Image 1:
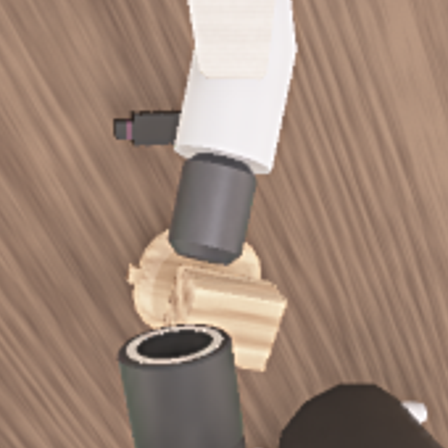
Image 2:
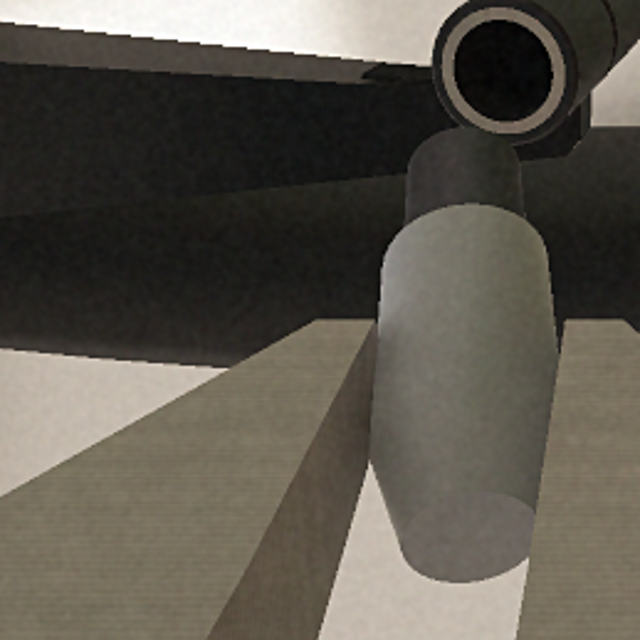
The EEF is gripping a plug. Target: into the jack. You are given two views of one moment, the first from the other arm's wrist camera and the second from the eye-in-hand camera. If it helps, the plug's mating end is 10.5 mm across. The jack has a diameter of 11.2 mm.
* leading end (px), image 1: (202, 259)
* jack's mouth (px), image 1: (174, 344)
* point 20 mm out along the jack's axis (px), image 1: (152, 207)
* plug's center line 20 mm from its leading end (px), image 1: (231, 117)
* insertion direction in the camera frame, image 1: [0.09, 0.90, 0.43]
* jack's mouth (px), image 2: (502, 71)
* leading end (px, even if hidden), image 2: (464, 161)
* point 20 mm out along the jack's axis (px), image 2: (423, 131)
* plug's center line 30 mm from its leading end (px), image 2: (469, 431)
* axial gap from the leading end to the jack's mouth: 11.9 mm
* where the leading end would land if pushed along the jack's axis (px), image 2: (506, 122)
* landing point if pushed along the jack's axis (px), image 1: (213, 338)
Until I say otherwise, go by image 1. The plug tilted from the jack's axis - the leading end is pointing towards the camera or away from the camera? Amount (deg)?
towards, 21.0°
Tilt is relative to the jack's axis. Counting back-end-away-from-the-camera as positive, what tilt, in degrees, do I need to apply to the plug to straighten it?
-21.0 degrees
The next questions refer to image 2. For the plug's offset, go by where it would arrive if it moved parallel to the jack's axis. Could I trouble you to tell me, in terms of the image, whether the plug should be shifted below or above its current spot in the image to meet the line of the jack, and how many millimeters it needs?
Above, 5.6 mm
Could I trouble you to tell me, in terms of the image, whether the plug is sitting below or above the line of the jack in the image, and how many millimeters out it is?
Below, 5.6 mm
